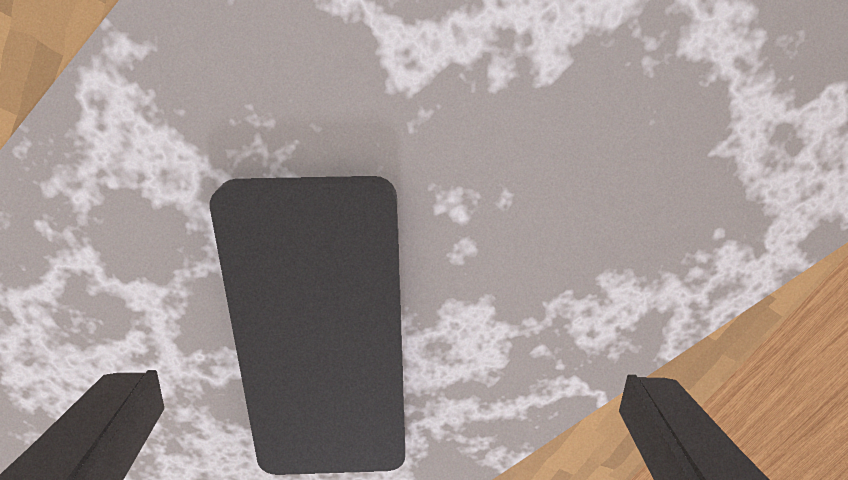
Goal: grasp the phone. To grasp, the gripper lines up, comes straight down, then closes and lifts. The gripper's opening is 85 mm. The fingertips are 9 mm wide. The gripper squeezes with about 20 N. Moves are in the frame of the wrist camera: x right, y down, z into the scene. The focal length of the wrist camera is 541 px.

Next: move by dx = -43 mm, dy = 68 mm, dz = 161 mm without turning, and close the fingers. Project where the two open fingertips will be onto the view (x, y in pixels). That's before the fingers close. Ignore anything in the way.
(234, 437) and (411, 438)

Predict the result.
It's held firmly, and lifts cleanly.
